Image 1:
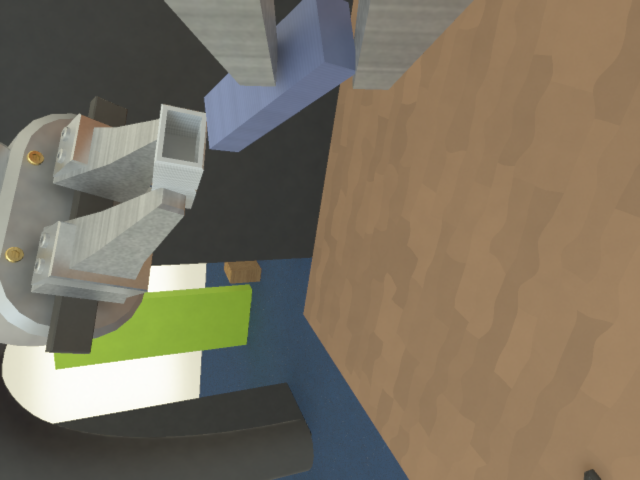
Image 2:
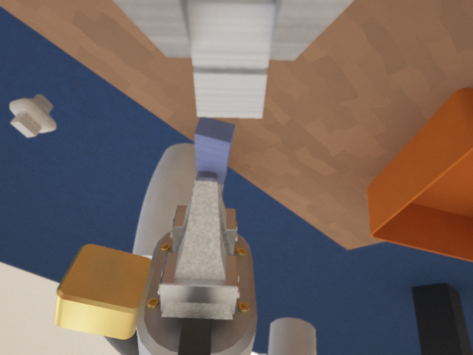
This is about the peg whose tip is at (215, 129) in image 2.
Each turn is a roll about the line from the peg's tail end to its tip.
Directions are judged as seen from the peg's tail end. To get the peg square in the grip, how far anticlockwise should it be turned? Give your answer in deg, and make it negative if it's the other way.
-11
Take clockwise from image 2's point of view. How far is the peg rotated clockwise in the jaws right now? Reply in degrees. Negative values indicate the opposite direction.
11
